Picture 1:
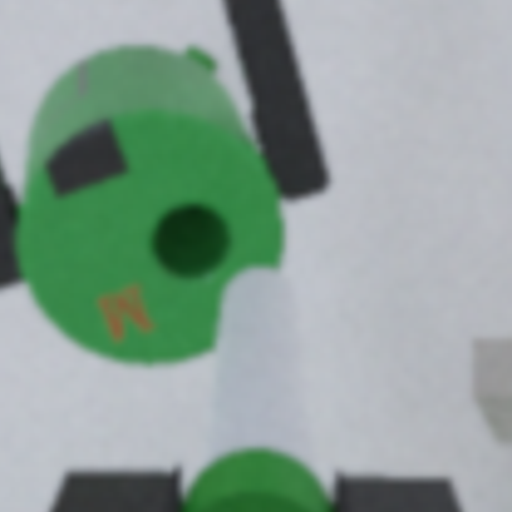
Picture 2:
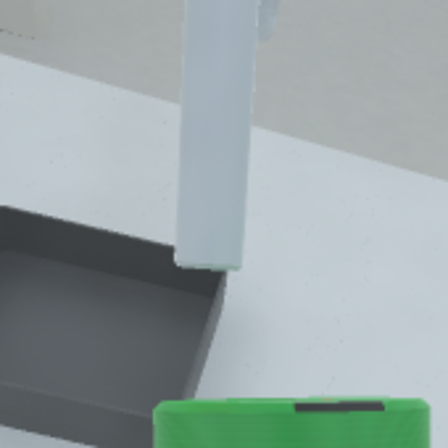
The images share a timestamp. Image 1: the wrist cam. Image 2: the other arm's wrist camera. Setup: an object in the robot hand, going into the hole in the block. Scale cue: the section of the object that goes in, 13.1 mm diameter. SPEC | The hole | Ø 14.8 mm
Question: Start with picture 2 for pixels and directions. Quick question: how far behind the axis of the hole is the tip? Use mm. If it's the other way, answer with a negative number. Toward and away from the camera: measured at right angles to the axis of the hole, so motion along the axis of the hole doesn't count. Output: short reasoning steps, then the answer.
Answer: Picture 2: tip at (208, 268), hole at (254, 400)
Picture 1: tip at (261, 304), hole at (191, 243)
Let g be the gap along the axis, d the offset away from picture 2's camera, and s the offset to the right in picture 2
s ≈ -8.3 mm
In picture 2 it looks 25.3 mm out along the axis: 1.0 g + 0.02 d = 25.3
In picture 1 it looks 12.8 mm out along the axis: 0.33 g + 0.93 d + 0.13 s = 12.8
Solving: g = 25.2 mm, d = 6.0 mm
Final answer: +6.0

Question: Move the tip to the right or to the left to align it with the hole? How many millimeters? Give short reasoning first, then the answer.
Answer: Tip at (208, 268), hole at (254, 400)
Gap along the axis ≈ 25.2 mm
Pushed straight in, it lands at (210, 400)
Its miss has a component of 43.8 px to the left
Scale that way ≈ 5.28 px/mm
Offset = 43.8 / 5.28 = 8.3 mm
Final answer: Right, 8.3 mm

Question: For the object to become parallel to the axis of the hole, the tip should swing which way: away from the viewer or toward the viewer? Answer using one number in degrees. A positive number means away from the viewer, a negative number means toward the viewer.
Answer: -10

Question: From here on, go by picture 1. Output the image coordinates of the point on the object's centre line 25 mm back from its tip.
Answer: (260, 341)

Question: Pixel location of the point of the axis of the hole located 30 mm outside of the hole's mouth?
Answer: (206, 302)

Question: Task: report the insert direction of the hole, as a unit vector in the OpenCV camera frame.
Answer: [-0.10, -0.39, 0.91]

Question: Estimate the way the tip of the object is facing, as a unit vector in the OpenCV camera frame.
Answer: [0.03, -0.26, 0.97]

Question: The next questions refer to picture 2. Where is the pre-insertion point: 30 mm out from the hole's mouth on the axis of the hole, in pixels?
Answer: (252, 237)

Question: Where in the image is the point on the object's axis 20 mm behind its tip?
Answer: (214, 158)

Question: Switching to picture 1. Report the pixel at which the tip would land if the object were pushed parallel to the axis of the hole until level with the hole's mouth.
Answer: (243, 254)
